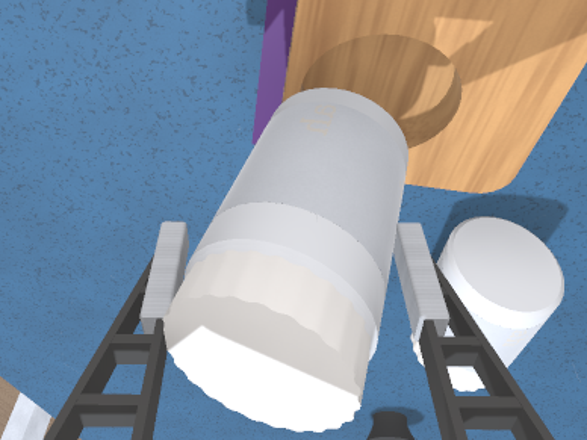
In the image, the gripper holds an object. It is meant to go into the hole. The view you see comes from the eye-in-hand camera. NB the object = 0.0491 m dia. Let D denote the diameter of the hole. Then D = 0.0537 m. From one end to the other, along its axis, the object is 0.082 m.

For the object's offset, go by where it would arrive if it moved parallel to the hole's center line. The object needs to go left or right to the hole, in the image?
Right
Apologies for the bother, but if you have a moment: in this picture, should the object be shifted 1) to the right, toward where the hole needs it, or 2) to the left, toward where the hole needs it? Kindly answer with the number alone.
1
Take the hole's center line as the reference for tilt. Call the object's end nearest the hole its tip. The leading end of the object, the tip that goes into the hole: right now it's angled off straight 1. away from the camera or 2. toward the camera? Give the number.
1
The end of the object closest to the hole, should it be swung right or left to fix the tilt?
It should be swung left.
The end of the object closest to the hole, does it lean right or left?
It leans right.
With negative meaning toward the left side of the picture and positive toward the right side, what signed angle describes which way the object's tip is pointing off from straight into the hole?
+12°
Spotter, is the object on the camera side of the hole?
No
